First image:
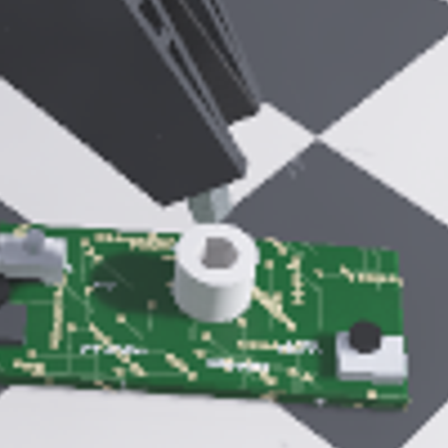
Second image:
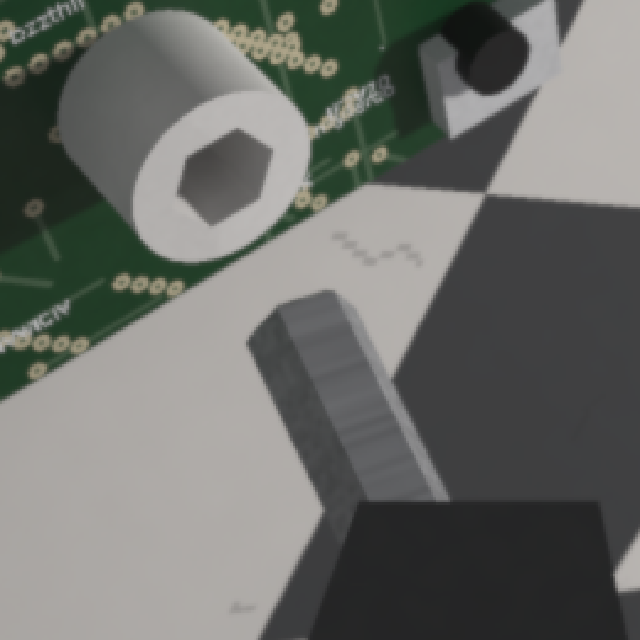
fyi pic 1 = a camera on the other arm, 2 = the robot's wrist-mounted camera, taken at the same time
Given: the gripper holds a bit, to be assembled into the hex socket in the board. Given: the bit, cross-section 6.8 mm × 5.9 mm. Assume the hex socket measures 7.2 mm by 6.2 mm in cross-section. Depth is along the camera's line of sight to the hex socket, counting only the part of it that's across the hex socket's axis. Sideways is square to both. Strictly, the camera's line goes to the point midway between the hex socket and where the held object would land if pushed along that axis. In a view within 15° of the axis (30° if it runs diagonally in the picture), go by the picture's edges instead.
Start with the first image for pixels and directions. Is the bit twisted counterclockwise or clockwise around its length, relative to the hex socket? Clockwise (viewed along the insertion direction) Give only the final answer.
Clockwise

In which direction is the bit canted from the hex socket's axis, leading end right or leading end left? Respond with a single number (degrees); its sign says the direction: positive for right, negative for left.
+10

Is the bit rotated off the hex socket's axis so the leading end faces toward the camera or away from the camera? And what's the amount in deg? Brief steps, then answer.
If it were straight, the bit would be seen about 43° from end-on
It's seen about 27° from end-on
Its rear end leans 43 - 27 = 16° toward the camera, so its leading end points away from the camera
Final answer: Away, 16°

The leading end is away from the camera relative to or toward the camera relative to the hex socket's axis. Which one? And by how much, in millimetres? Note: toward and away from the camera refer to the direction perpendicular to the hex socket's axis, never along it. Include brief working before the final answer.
The first image: leading end at (210, 207), hex socket at (217, 253)
The second image: leading end at (298, 319), hex socket at (223, 178)
Let g be the gap along the axis, d the offset away from the first image's camera, and s the offset to the right in the first image
s ≈ -2.0 mm
In the first image it looks 6.5 mm out along the axis: 0.66 g + 0.75 d + 0.01 s = 6.5
In the second image it looks 8.6 mm out along the axis: 0.74 g - 0.62 d + 0.26 s = 8.6
Solving: g = 11.3 mm, d = -1.2 mm
Final answer: Toward, 1.2 mm
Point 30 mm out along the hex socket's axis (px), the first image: (238, 111)
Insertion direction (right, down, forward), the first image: [-0.05, 0.52, 0.85]
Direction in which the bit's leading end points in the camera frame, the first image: [0.16, 0.28, 0.95]
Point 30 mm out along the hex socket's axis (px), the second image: (518, 494)
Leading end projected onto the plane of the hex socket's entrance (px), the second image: (197, 208)
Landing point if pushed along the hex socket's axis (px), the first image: (203, 257)
